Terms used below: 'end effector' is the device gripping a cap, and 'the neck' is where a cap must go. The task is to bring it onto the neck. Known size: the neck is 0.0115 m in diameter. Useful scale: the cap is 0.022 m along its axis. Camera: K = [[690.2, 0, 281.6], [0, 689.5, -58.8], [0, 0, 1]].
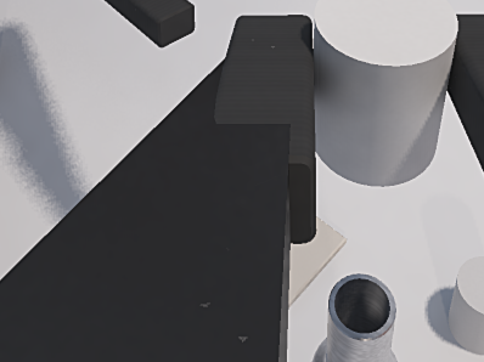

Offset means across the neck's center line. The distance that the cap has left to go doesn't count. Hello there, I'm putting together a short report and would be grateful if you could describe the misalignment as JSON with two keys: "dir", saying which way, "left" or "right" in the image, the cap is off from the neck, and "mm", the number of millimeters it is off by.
{"dir": "left", "mm": 0.6}
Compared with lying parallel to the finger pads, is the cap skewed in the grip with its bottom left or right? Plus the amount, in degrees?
left, 1°
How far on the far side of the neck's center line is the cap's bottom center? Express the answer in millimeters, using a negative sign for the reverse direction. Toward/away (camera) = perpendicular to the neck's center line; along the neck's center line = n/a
3.3
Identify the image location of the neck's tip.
[362, 305]
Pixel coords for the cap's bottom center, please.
[373, 135]
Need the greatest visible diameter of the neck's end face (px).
71 px
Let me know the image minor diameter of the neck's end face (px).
64 px
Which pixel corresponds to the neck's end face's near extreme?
[359, 339]
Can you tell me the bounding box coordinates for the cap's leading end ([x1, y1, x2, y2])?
[310, 89, 436, 188]
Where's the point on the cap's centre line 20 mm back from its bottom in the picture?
[384, 28]
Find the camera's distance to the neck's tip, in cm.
13.3 cm
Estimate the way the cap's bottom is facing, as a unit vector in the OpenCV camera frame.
[0.00, 0.83, 0.55]
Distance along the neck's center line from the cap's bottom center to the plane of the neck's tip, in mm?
39.0 mm
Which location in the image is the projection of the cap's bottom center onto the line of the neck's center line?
[375, 154]
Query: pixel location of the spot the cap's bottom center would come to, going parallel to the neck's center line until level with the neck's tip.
[360, 285]
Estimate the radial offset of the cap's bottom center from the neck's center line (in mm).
3.4 mm
